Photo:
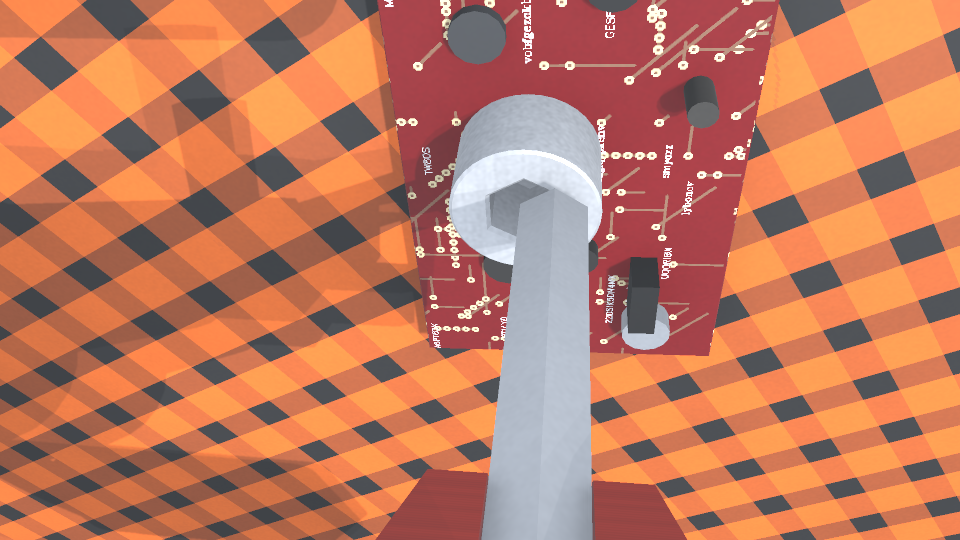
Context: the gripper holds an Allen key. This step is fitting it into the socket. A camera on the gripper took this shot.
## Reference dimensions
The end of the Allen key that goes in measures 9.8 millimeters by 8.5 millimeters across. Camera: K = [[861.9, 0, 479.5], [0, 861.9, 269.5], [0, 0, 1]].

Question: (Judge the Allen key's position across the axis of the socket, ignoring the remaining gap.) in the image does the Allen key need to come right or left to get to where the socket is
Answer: left
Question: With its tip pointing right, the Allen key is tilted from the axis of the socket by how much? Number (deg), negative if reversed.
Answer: 0
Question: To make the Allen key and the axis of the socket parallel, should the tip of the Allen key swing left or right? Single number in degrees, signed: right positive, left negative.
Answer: 0
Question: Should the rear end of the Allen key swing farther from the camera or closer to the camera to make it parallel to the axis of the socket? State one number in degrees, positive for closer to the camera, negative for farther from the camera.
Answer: -10
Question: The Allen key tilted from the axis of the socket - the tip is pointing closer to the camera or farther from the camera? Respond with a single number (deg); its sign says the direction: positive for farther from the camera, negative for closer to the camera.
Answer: 10
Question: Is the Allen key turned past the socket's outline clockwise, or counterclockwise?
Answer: clockwise
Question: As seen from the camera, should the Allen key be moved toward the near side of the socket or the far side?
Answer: far
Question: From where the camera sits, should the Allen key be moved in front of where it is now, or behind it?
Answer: behind
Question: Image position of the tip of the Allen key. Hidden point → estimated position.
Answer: (553, 219)
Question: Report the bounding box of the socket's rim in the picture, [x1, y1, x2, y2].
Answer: [489, 183, 560, 241]
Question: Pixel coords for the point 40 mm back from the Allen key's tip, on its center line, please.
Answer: (541, 447)
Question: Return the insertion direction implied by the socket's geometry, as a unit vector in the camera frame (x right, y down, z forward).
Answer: [0.09, -0.70, 0.71]
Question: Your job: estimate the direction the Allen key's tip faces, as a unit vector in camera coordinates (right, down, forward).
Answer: [0.10, -0.56, 0.82]
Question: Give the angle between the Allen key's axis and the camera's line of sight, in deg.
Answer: 31°
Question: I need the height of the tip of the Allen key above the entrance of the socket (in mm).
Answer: 2.8 mm
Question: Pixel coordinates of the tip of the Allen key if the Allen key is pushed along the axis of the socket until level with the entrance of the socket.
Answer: (553, 205)
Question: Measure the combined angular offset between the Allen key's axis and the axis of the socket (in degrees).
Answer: 10°
